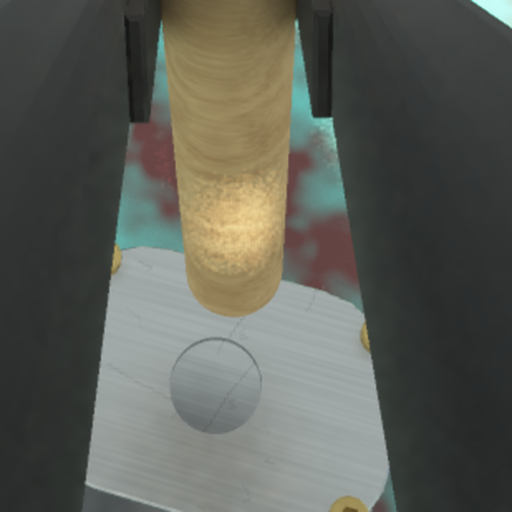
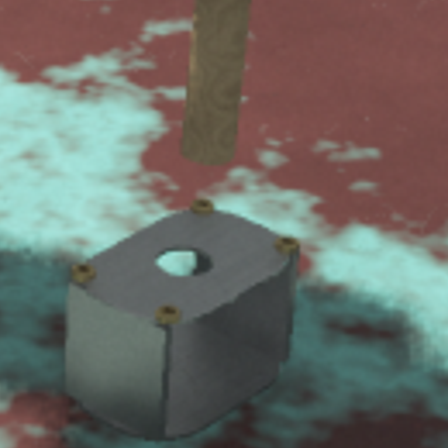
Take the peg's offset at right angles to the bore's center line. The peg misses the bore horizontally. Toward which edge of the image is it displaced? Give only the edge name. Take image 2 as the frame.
right
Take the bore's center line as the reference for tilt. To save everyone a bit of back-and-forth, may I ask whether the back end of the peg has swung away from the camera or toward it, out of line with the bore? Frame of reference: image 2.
Away
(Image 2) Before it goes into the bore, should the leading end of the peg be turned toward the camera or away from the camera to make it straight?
away
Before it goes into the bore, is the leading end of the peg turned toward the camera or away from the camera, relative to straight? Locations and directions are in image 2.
toward
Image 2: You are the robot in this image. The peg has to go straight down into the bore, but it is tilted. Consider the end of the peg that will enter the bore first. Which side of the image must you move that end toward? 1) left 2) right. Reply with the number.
2
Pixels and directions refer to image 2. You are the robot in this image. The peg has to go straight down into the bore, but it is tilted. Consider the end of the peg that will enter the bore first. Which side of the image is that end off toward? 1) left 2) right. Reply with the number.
1
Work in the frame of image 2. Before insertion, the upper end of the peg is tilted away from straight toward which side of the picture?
Right
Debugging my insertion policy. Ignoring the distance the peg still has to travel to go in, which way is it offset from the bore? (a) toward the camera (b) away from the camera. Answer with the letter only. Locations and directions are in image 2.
a
